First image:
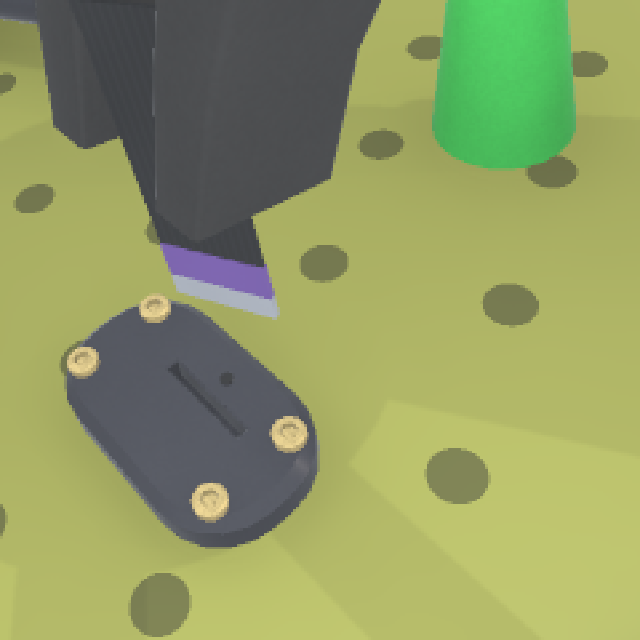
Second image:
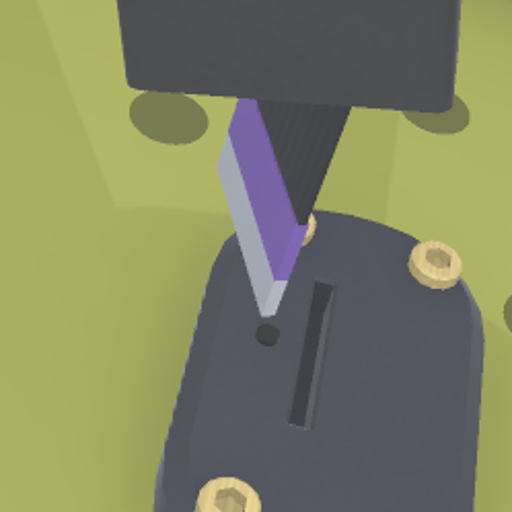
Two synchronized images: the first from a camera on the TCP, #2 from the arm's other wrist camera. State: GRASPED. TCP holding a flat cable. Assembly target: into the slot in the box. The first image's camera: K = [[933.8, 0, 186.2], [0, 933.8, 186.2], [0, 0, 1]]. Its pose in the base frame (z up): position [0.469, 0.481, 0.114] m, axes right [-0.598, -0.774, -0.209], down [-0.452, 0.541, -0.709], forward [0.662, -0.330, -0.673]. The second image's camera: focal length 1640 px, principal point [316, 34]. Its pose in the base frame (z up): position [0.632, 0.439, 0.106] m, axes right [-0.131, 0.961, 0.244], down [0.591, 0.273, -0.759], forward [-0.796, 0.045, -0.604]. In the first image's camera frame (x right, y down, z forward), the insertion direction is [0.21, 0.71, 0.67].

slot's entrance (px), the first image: [205, 397]
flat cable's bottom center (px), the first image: [227, 302]
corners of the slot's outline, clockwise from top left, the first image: [167, 367], [176, 360], [246, 428], [236, 436]
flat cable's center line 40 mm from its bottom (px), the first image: [148, 65]
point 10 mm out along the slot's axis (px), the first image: [190, 354]
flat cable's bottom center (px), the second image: [244, 238]
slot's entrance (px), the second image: [313, 349]
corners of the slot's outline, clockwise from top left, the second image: [316, 278], [335, 283], [310, 427], [289, 421]
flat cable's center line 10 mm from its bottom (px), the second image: [276, 147]
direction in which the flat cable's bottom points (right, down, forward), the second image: [-0.26, 0.74, 0.62]
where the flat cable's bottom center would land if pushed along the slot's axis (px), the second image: [212, 338]
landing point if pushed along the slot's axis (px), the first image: [242, 354]
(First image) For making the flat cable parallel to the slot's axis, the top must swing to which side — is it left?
no
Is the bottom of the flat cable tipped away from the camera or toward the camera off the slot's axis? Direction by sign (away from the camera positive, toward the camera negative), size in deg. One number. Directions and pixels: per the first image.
-1
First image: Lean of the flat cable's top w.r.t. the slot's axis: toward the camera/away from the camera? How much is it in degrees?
away, 1°
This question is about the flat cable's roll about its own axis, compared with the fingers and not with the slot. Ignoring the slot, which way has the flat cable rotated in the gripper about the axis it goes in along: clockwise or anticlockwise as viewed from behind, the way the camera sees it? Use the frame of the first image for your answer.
anticlockwise
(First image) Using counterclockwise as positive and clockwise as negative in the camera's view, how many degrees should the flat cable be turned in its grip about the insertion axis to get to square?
-24°
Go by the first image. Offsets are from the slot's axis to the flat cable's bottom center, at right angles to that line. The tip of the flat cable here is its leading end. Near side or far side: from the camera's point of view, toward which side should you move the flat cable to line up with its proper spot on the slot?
Near side
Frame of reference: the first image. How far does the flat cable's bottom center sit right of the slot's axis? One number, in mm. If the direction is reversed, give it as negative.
6.8
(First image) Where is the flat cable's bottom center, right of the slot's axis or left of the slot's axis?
right
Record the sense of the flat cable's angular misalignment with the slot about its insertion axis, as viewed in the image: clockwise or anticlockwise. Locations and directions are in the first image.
anticlockwise
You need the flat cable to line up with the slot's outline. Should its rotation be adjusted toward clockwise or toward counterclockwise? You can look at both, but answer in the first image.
It should be adjusted toward clockwise.
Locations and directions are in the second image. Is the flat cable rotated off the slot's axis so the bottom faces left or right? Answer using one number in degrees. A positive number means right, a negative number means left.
-1
